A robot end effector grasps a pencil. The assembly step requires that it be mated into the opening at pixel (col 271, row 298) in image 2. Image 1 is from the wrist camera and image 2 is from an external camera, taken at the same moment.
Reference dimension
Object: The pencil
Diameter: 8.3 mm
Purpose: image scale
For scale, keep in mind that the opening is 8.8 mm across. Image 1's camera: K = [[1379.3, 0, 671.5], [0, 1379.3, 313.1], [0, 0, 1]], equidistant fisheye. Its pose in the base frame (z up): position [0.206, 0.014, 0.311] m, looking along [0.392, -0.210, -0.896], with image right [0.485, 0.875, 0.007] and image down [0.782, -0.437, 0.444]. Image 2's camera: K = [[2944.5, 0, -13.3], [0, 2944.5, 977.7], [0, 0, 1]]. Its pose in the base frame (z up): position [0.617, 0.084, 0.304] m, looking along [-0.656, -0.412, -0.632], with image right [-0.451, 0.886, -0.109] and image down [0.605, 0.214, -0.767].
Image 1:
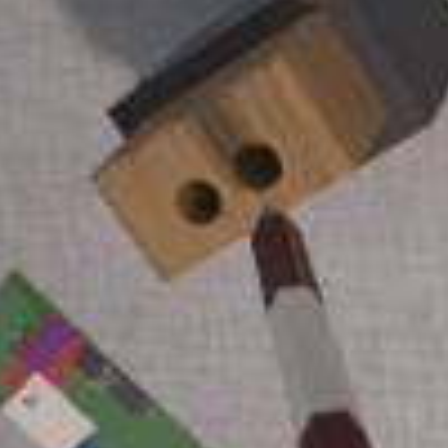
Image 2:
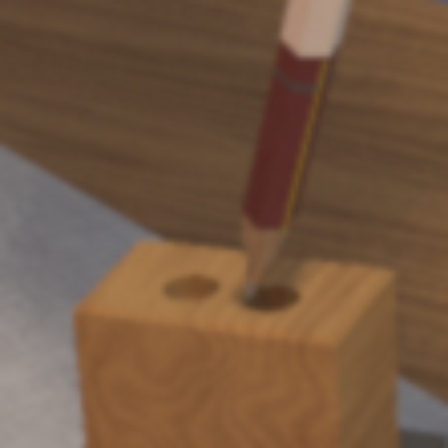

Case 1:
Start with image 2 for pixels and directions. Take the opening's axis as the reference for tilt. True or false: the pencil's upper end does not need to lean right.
true
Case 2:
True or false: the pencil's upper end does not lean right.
false
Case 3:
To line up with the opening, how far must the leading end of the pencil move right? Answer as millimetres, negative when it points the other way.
3.4
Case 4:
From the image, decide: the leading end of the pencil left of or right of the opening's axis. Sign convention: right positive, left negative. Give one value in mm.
-3.4
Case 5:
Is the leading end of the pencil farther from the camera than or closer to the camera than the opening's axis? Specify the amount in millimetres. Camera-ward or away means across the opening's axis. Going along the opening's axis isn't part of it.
Closer, 4.6 mm
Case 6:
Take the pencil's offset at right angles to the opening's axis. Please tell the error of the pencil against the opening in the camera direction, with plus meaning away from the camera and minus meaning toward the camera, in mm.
-4.6 mm
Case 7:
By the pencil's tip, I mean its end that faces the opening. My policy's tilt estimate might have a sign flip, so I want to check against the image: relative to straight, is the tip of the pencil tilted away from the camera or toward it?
The tip is tilted away from the camera.
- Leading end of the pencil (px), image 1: (266, 201)
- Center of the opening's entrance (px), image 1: (257, 166)
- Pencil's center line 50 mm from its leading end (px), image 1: (298, 319)
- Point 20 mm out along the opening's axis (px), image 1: (224, 210)
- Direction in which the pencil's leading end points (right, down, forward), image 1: [-0.35, -0.40, 0.85]
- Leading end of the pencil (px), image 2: (248, 298)
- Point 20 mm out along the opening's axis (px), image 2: (265, 175)
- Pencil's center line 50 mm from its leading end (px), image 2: (314, 22)
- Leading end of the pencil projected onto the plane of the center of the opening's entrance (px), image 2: (249, 314)
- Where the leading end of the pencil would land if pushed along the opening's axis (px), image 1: (270, 195)
